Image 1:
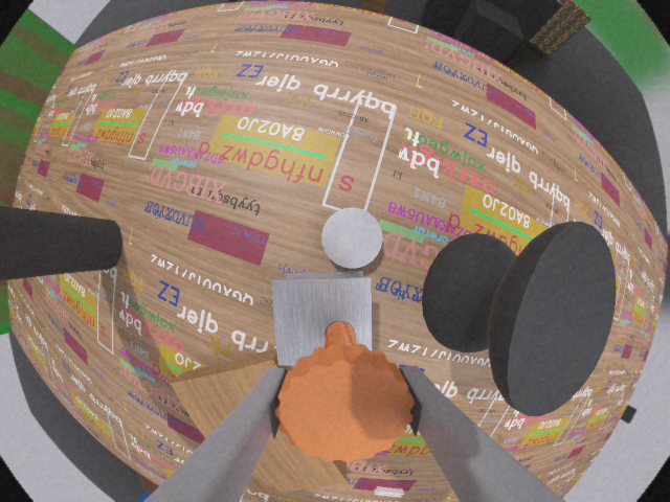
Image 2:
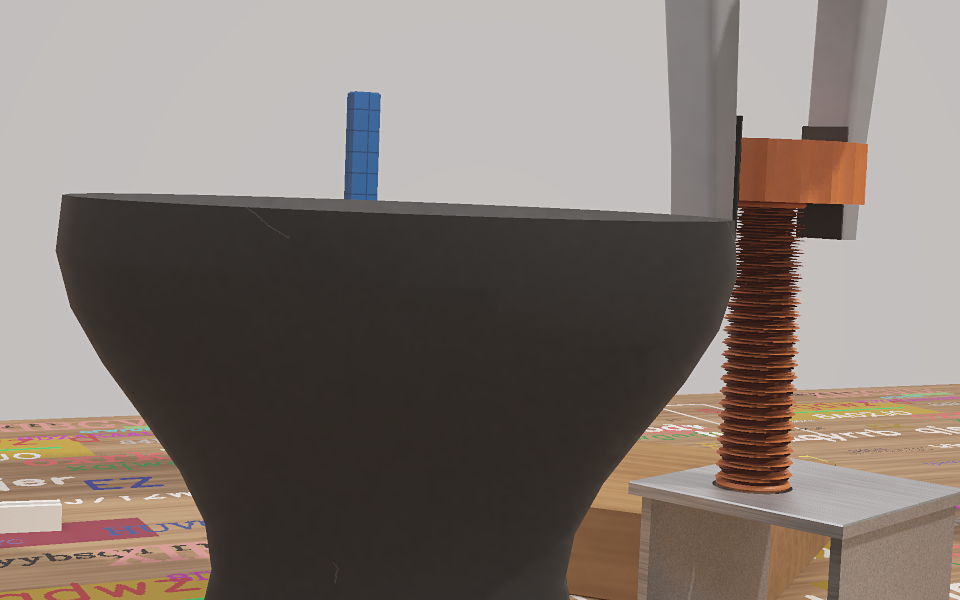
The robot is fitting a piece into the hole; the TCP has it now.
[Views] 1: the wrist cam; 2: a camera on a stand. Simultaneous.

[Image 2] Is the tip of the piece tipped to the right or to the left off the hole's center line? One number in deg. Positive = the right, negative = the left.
0.1
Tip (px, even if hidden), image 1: [339, 335]
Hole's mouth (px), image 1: [339, 335]
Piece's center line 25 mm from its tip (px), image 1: [340, 349]
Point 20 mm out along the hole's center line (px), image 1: [340, 346]
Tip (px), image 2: [752, 485]
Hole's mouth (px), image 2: [752, 485]
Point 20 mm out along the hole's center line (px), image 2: [756, 409]
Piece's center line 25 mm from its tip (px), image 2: [758, 390]
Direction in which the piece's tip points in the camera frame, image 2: [-0.04, 1.00, 0.08]
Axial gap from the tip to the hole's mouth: 0.2 mm
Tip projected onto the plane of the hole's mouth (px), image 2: [752, 485]
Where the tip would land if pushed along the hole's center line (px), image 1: [339, 335]
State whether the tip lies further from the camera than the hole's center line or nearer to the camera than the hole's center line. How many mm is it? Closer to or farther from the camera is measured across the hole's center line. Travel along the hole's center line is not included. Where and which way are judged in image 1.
Nearer, 0.2 mm
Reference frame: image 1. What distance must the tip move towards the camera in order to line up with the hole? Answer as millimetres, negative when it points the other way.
-0.2
